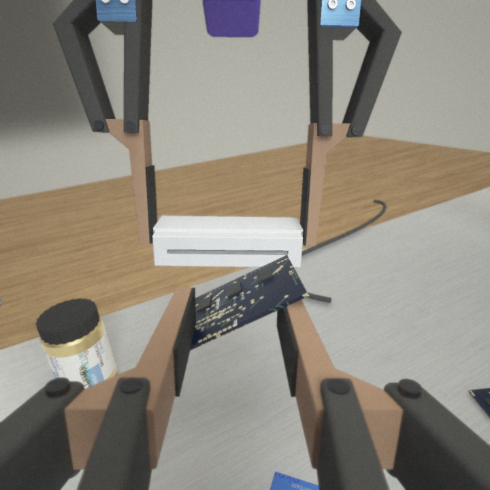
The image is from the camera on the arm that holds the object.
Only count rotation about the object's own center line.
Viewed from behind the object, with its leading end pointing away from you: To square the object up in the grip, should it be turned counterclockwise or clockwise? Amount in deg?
26.9° clockwise

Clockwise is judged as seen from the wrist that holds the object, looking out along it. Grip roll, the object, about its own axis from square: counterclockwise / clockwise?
Counterclockwise

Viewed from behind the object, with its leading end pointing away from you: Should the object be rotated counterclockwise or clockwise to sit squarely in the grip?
Clockwise

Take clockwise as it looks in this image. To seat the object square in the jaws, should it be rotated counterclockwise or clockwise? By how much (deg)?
26.9° clockwise
